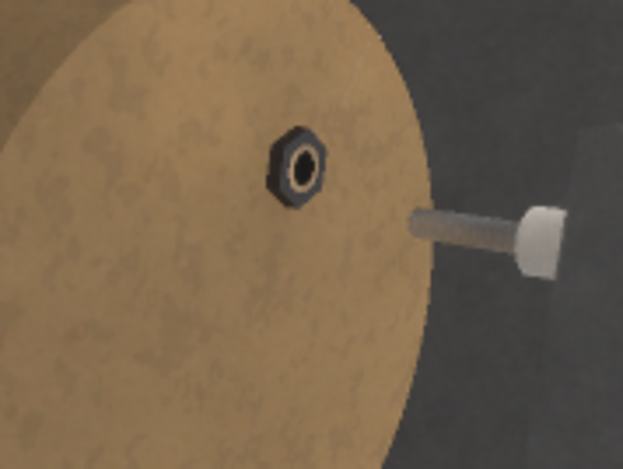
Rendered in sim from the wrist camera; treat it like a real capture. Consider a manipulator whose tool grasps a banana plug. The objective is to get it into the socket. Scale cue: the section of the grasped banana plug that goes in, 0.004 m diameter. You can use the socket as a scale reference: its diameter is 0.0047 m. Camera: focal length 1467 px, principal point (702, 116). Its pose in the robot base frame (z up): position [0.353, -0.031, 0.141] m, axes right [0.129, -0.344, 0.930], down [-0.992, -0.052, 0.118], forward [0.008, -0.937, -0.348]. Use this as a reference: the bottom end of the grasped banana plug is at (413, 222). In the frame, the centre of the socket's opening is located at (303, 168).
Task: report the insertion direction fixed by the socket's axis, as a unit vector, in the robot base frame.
[0.00, 0.00, -1.00]

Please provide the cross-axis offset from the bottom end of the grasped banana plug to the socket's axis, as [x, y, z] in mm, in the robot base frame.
[4.5, -1.6, 0.0]

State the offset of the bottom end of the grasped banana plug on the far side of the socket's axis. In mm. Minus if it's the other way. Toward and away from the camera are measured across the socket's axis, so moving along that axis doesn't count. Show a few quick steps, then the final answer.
Leading end at (413, 222), socket at (303, 168)
Gap along the axis ≈ 18.8 mm
Pushed straight in, it lands at (292, 202)
Its miss has a component of 5.4 px toward the camera
Scale that way ≈ 4.45 px/mm
Offset = 5.4 / 4.45 = 1.2 mm
Answer: -1.2

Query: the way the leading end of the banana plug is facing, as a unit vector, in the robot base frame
[-0.02, -0.07, -1.00]

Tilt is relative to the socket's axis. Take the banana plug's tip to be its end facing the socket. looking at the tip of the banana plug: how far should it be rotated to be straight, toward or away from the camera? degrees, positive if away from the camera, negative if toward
-4°

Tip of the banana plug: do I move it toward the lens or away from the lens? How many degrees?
Toward the lens, 4°

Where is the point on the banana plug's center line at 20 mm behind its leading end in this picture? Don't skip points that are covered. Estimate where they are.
(547, 242)

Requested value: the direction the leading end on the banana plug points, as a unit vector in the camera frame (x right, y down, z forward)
[-0.91, -0.10, 0.41]

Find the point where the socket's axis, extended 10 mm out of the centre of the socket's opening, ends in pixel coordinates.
(367, 178)

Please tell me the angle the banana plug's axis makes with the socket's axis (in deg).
4°
